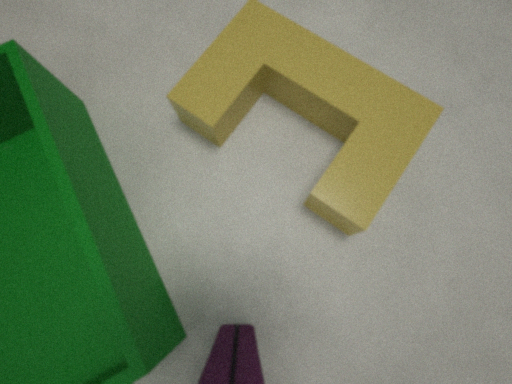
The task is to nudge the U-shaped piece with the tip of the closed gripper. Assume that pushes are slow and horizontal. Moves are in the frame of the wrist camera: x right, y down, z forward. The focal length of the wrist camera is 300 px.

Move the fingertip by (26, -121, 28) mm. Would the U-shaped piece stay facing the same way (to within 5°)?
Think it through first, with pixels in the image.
The push goes from (237, 326) to (296, 47).
In the image, it goes mostly up.
The center of mass is at (305, 106).
The push's line passes left of the center of mass.
Pushing up, left of the center of mass, turns it clockwise.
Answer: No.
